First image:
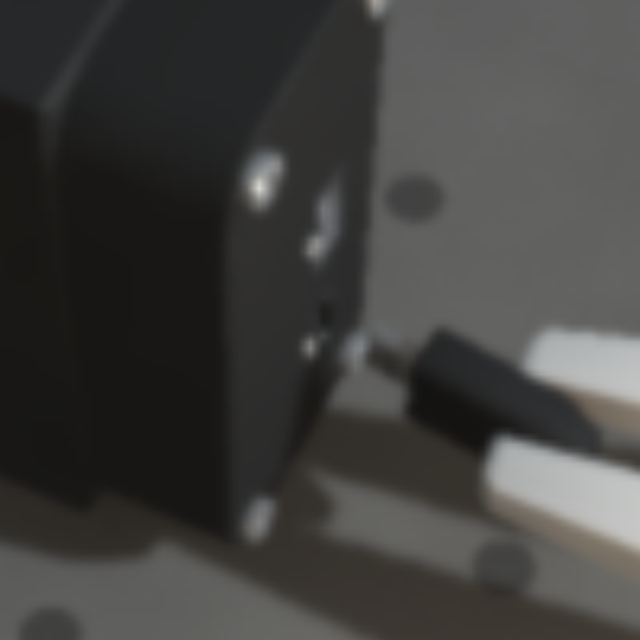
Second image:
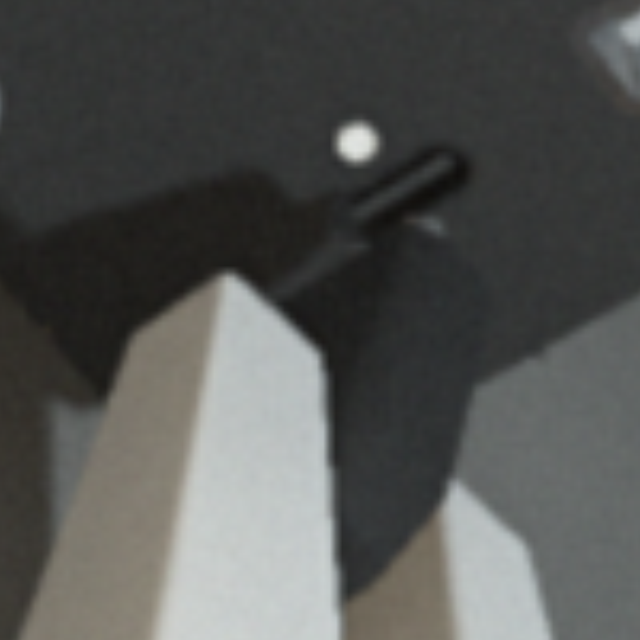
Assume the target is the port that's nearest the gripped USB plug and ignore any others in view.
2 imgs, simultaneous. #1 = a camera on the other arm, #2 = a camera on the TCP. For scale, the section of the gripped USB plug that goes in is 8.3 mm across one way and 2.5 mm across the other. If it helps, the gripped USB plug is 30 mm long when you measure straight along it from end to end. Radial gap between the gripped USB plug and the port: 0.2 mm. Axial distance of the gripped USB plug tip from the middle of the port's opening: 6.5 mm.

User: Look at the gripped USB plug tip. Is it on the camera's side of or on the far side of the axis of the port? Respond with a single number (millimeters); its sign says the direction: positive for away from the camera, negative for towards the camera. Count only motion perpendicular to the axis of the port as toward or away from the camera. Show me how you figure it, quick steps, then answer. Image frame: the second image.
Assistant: The second image: tip at (382, 260), port at (401, 194)
The first image: tip at (371, 344), port at (323, 320)
Let g be the gap along the axis, d the offset away from the second image's camera, and s the offset to the right in the second image
s ≈ -0.7 mm
In the second image it looks 3.7 mm out along the axis: 0.5 g + 0.87 d = 3.7
In the first image it looks 6.5 mm out along the axis: 0.97 g + 0.21 d - 0.06 s = 6.5
Solving: g = 6.6 mm, d = 0.5 mm
=> 0.5

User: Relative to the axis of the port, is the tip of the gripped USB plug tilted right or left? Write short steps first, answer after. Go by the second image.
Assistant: Tip at (382, 260)
10 mm back along its center line: (351, 354)
If it were straight, that would be at (370, 362)
The difference has a component of 20.4 px left
At about 19.37 px/mm, that's 20.4 / 19.37 = 1.1 mm
Its back end leans asin(1.1 / 10) = 6° that way, so its tip points right
=> Right
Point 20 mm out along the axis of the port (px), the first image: (474, 381)
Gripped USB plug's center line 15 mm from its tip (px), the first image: (478, 402)
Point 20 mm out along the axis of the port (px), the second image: (380, 393)
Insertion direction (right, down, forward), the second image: [0.08, -0.41, 0.91]
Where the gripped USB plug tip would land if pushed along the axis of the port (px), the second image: (389, 201)
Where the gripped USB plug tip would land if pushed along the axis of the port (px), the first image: (323, 324)
